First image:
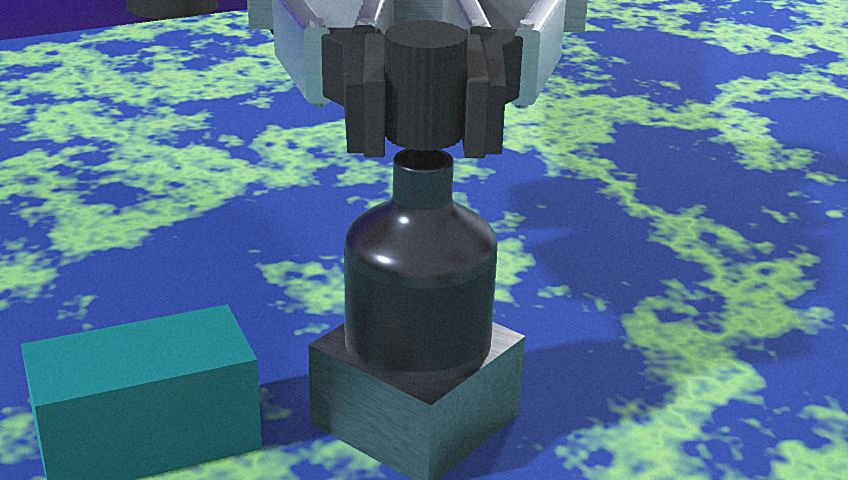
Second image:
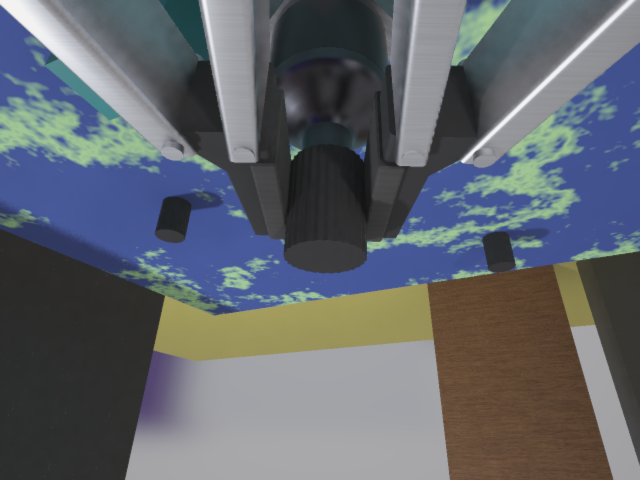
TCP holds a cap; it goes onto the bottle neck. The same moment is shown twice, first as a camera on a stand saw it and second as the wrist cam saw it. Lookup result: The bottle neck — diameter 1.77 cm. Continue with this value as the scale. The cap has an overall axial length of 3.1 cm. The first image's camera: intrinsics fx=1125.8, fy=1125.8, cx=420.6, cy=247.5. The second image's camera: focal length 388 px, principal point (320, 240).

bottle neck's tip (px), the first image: (423, 158)
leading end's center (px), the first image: (424, 133)
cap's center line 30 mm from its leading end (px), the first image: (426, 36)
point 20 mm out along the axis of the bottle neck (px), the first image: (425, 93)
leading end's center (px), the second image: (327, 168)
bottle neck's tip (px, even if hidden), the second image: (326, 168)
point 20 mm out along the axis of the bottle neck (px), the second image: (325, 220)
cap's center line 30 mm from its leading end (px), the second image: (325, 255)
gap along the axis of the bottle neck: 5 mm
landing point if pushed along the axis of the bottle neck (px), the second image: (327, 155)
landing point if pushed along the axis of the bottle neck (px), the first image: (423, 149)
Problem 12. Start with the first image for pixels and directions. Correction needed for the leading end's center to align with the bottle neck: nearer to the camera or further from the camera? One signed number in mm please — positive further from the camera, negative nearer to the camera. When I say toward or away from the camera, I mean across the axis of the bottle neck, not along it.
-6
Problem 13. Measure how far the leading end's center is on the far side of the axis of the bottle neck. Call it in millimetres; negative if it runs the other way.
6
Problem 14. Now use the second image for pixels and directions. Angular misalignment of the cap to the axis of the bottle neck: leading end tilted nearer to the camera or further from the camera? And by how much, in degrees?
nearer, 2 deg
